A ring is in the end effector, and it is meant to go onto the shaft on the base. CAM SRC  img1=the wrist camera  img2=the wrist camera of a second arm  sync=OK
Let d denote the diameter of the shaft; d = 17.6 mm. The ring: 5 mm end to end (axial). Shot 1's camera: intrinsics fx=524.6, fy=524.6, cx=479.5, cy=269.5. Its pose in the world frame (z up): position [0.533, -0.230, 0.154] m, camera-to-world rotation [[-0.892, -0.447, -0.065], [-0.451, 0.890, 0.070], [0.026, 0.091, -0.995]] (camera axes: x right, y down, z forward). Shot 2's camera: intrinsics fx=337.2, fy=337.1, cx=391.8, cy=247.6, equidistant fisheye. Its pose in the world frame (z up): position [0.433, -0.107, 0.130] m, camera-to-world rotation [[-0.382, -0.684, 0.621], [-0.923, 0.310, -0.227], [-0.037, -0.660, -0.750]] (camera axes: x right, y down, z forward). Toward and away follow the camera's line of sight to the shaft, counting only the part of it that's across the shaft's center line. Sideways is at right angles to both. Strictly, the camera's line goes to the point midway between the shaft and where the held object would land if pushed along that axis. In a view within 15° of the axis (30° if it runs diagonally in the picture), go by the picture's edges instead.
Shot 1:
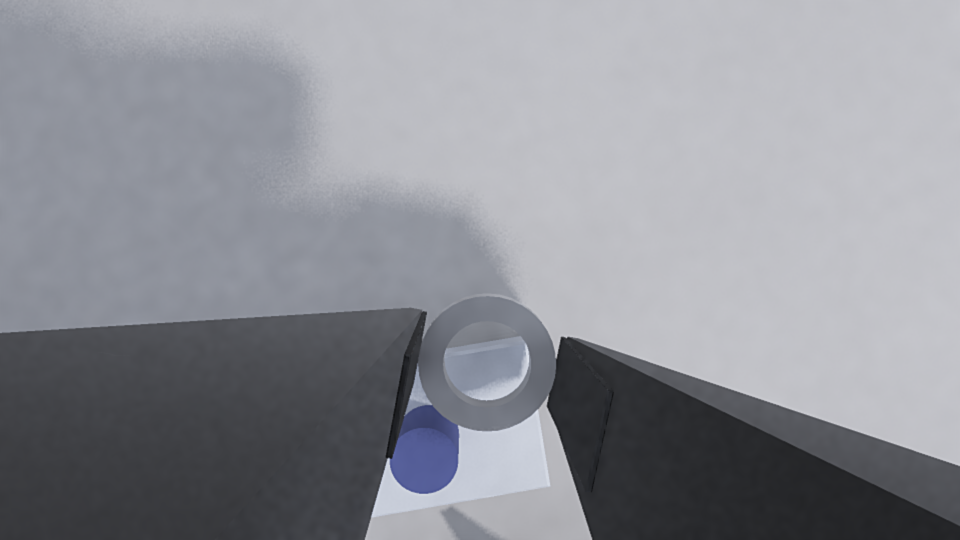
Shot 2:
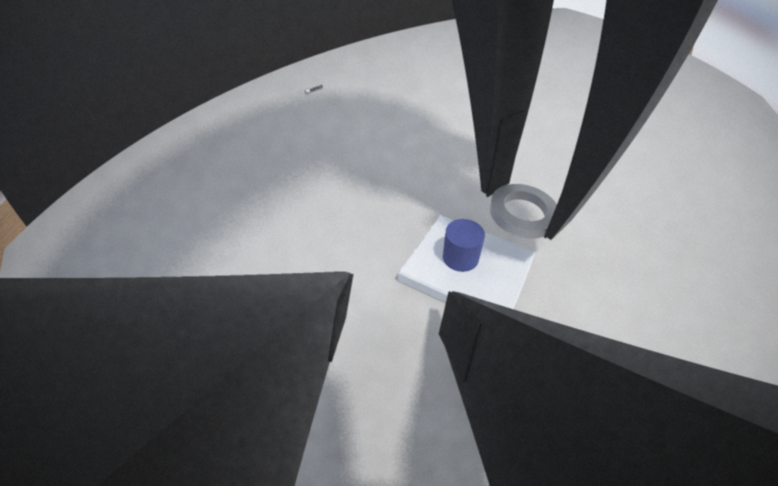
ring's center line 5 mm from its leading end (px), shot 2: (525, 205)
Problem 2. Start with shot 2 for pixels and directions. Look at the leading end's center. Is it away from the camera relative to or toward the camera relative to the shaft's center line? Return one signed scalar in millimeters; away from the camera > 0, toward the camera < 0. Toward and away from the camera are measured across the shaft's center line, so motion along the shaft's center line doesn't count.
+20
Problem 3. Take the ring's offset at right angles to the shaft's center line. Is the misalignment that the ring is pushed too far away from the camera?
Yes
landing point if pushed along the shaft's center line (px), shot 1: (486, 357)
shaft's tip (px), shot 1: (424, 461)
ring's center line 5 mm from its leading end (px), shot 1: (487, 364)
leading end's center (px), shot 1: (486, 359)
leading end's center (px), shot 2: (523, 213)
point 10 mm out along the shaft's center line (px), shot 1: (420, 480)
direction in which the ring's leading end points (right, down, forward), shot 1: [0.00, -0.09, 1.00]
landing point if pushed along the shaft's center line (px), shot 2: (522, 216)
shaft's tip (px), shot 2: (465, 232)
